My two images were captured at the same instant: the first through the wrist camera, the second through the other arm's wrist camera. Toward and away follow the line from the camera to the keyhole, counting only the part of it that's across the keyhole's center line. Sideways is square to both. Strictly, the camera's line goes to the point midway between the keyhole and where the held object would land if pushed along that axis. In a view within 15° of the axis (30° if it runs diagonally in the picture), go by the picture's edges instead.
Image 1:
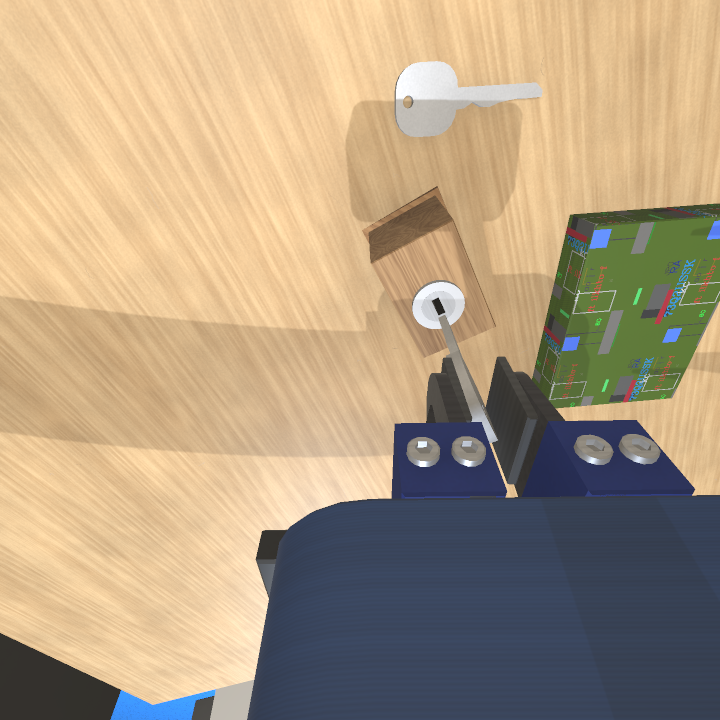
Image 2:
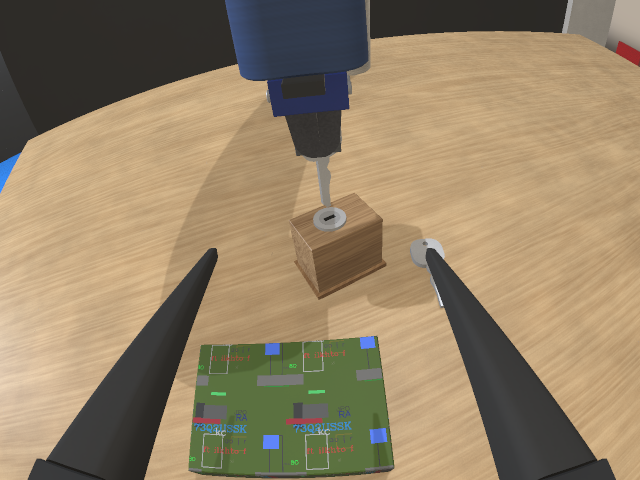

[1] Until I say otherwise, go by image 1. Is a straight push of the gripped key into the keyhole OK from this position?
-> Yes. It's lined up and straight, so slide it straight in.
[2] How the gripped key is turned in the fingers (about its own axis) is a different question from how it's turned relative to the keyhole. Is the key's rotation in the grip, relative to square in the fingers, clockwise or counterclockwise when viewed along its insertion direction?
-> Counterclockwise
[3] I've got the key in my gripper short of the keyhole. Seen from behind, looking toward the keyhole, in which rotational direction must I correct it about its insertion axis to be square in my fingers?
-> Clockwise
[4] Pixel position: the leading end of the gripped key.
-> (442, 318)
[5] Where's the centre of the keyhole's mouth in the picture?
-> (438, 306)
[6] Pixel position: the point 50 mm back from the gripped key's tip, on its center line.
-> (476, 409)
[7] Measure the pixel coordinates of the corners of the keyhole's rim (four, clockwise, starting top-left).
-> (431, 300), (438, 297), (445, 312), (438, 315)
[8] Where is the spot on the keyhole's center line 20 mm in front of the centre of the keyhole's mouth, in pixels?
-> (448, 332)
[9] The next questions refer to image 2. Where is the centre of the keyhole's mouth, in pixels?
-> (329, 217)
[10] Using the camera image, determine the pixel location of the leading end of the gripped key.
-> (328, 205)
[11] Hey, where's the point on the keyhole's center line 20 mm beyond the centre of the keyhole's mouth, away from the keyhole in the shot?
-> (326, 191)
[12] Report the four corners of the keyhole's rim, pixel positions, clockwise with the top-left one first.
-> (323, 218), (333, 214), (336, 216), (325, 221)
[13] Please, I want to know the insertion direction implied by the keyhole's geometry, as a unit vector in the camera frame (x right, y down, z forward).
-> [0.10, 0.72, 0.68]
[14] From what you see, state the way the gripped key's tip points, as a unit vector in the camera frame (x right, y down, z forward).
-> [0.10, 0.72, 0.68]
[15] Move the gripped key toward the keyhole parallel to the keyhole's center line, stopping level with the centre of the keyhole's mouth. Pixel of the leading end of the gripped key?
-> (329, 217)
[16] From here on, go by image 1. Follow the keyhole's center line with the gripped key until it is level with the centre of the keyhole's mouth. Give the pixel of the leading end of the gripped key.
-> (438, 306)
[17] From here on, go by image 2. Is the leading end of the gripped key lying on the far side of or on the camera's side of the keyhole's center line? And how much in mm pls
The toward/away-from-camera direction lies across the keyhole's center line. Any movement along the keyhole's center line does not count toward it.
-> Far side, 0.1 mm
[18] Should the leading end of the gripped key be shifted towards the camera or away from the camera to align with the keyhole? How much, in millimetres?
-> Towards, 0.1 mm
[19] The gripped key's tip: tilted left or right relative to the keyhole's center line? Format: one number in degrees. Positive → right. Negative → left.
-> 0
